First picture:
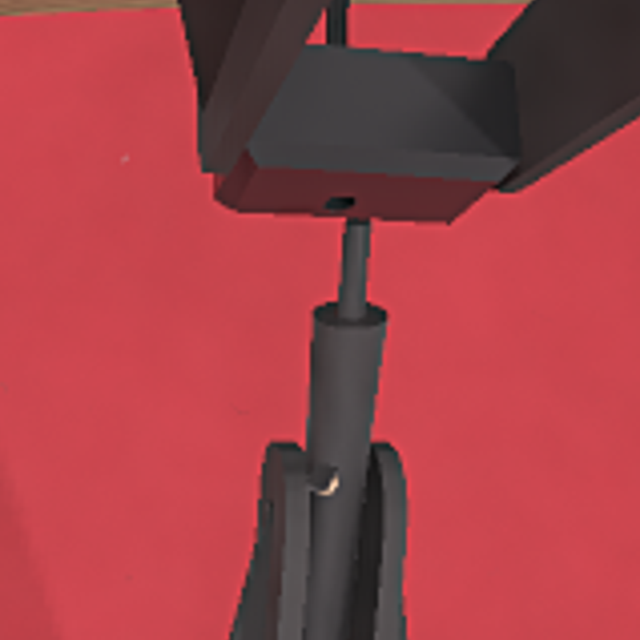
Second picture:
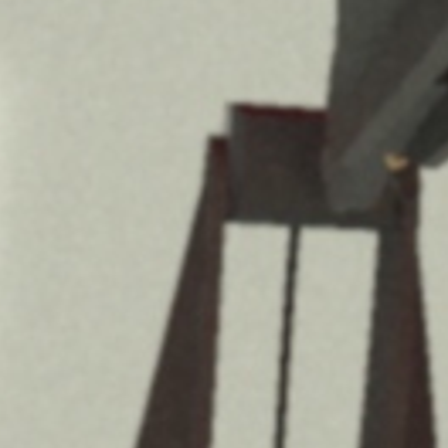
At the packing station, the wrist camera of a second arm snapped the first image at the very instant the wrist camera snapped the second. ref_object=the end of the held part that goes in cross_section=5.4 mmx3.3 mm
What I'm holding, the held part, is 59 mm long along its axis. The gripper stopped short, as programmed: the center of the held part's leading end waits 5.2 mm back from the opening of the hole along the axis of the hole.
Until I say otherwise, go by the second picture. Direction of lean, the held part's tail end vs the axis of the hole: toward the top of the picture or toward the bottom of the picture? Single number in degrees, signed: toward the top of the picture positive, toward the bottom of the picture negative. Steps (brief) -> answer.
Tip at [335, 200]
10 mm back along its center line: [347, 179]
If it were straight, that would be at [347, 205]
The difference has a component of 25.3 px toward the top of the picture
At about 5.43 px/mm, that's 25.3 / 5.43 = 4.7 mm
Its tail end leans asin(4.7 / 10) = 28° that way, so its tip points toward the bottom of the picture
=> 28
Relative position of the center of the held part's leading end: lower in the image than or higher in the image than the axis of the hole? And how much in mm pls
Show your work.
Tip at [335, 200], hole at [333, 152]
Gap along the axis ≈ 5.2 mm
Pushed straight in, it lands at [330, 197]
Its miss has a component of 44.9 px toward the bottom of the picture
Scale that way ≈ 5.04 px/mm
Offset = 44.9 / 5.04 = 8.9 mm
=> Lower, 8.9 mm
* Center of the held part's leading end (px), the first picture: [358, 222]
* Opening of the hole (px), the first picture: [340, 203]
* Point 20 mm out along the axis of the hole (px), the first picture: [342, 349]
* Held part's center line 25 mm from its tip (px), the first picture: [341, 408]
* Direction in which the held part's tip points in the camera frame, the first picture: [0.03, -0.96, -0.27]
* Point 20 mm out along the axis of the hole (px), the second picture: [358, 158]
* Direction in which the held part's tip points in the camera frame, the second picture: [-0.03, 0.29, 0.96]
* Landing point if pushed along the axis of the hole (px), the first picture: [357, 183]
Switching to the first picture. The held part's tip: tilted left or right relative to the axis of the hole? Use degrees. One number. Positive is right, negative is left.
6
